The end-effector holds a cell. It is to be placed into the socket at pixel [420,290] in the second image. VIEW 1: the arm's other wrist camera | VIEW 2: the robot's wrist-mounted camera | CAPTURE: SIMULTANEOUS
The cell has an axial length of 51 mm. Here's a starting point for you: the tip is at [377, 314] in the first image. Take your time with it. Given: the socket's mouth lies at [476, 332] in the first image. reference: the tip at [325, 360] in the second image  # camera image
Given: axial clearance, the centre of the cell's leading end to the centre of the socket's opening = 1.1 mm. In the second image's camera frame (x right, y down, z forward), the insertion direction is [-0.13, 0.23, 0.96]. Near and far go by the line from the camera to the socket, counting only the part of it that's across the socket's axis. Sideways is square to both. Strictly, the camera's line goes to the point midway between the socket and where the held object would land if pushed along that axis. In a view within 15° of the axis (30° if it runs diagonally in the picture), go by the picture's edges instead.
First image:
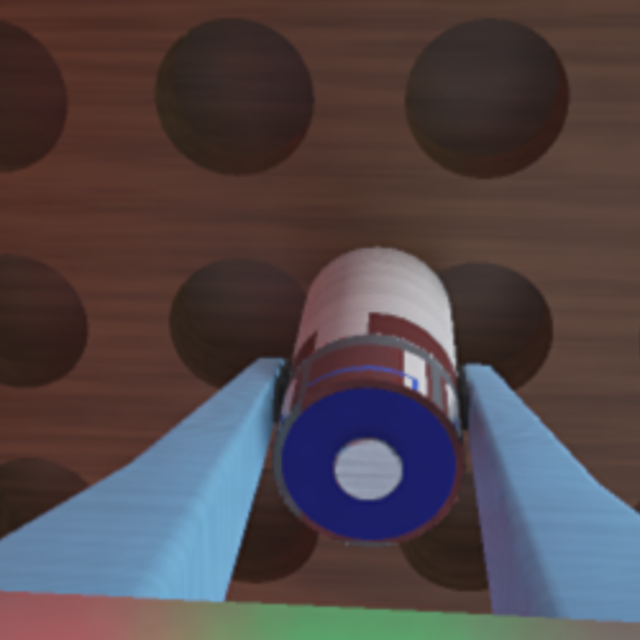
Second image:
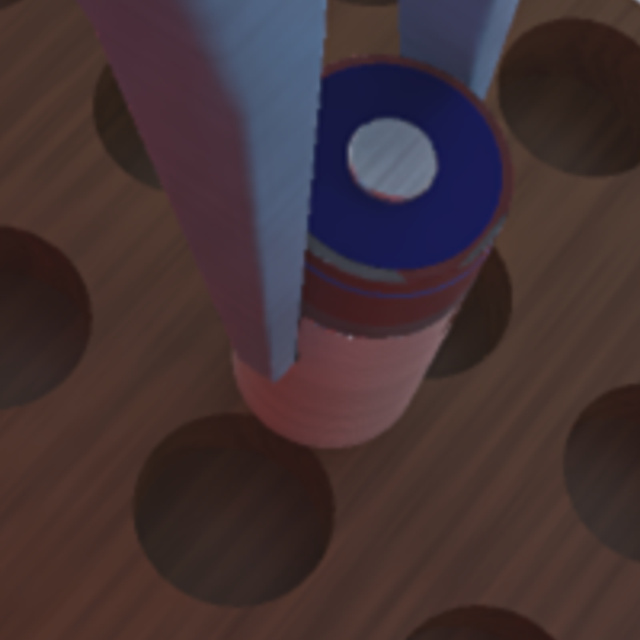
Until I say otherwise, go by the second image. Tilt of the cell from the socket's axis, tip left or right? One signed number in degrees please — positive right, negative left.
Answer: 0
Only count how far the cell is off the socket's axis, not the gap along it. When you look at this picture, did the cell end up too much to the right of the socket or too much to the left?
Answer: left
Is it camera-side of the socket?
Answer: Yes.
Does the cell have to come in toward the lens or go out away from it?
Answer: out
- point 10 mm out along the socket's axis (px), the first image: [480, 357]
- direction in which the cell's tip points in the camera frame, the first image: [0.07, -0.33, 0.94]
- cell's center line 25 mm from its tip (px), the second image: [353, 277]
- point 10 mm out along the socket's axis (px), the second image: [435, 257]
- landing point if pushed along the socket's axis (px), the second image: [324, 363]
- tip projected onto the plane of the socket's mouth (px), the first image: [377, 312]
